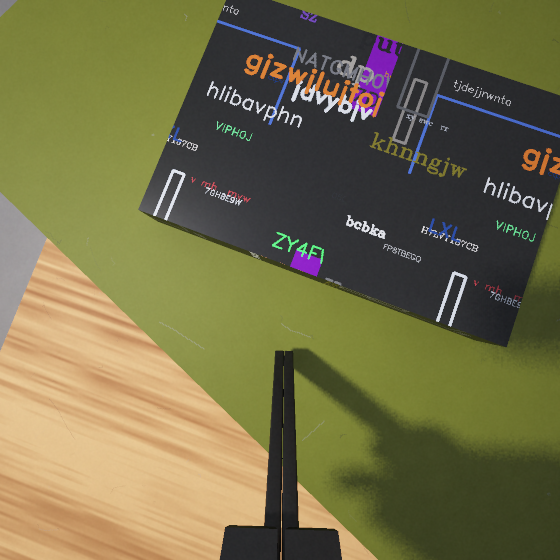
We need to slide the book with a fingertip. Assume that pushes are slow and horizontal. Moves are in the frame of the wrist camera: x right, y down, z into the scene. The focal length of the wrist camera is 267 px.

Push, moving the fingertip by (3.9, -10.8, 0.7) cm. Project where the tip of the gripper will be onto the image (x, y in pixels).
(347, 179)

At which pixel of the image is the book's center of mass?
(355, 167)

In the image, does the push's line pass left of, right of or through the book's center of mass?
Through it

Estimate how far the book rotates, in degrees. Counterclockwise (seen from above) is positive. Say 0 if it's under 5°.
0

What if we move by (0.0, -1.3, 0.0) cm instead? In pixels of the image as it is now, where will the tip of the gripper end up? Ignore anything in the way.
(284, 335)

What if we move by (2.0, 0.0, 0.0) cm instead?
(318, 357)

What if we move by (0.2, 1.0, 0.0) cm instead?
(287, 373)

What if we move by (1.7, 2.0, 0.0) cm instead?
(313, 391)

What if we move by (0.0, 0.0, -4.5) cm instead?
(285, 387)
